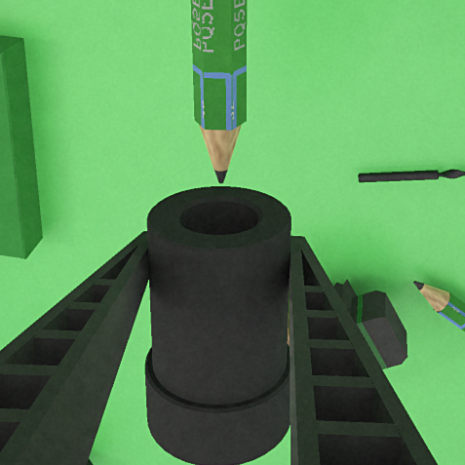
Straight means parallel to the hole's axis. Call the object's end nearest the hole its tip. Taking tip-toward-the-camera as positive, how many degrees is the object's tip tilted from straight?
-6 degrees
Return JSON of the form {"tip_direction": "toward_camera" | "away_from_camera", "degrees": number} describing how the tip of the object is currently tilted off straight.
{"tip_direction": "away_from_camera", "degrees": 6}
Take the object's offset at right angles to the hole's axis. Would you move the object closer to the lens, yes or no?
Yes
